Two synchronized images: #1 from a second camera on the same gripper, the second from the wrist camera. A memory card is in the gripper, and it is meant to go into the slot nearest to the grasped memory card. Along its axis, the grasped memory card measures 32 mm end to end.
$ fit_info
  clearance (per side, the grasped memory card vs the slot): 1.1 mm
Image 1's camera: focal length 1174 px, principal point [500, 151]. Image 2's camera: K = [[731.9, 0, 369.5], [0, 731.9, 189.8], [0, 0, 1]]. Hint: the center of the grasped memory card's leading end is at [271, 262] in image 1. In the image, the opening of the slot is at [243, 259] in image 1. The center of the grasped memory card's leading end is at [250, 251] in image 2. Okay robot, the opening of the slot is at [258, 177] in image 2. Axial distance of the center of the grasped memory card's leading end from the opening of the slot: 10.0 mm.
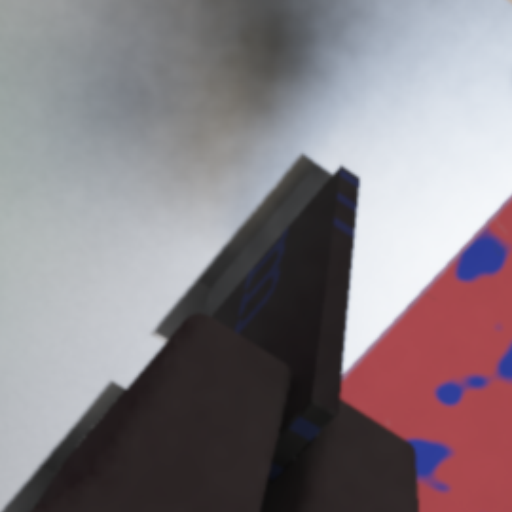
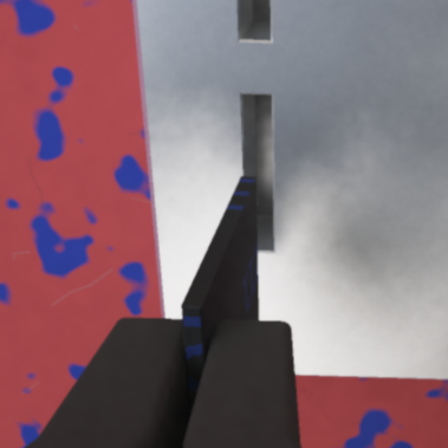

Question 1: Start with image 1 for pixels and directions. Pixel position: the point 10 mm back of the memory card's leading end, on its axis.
[258, 327]
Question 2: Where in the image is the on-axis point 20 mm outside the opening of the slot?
[205, 381]
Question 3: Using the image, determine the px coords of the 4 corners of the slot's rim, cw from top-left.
[302, 156], [338, 180], [188, 354], [153, 333]
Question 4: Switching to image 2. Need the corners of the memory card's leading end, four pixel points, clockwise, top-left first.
[241, 175], [256, 176], [259, 320], [246, 320]
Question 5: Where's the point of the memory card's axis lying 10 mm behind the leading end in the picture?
[237, 289]
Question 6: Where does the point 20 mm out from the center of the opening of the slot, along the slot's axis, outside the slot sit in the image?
[238, 240]
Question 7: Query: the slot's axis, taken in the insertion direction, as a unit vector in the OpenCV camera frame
[-0.01, -0.42, 0.91]
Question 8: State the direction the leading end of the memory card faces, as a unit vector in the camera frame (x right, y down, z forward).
[0.03, -0.42, 0.91]
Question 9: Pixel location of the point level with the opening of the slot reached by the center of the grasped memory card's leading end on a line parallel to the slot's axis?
[260, 219]
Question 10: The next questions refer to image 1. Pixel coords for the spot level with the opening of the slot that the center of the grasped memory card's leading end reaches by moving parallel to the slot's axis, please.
[285, 209]
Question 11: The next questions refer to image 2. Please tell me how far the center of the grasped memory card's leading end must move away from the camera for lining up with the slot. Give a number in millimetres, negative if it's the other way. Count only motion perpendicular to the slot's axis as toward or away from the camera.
-7.0
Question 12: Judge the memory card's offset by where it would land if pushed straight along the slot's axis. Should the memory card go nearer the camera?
Yes
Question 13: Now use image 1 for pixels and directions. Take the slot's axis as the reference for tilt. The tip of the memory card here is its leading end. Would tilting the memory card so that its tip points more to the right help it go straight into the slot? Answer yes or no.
yes
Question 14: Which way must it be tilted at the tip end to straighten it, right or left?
right
